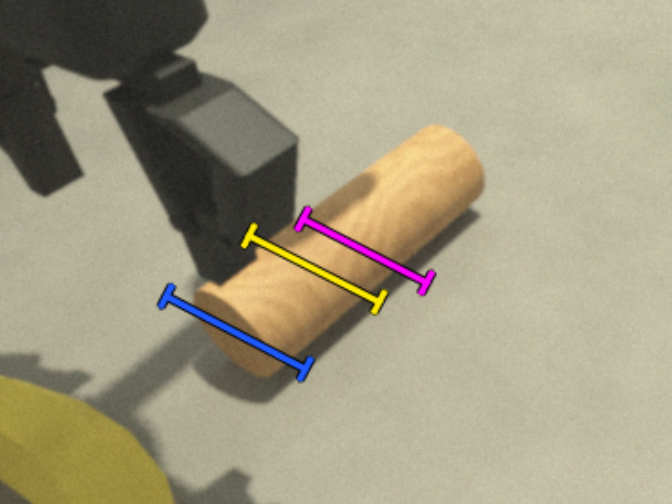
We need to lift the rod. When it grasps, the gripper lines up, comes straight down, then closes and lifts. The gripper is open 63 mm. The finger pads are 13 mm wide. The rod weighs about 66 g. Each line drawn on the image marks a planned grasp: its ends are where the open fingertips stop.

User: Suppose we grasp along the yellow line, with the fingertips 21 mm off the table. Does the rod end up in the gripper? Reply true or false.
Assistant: true
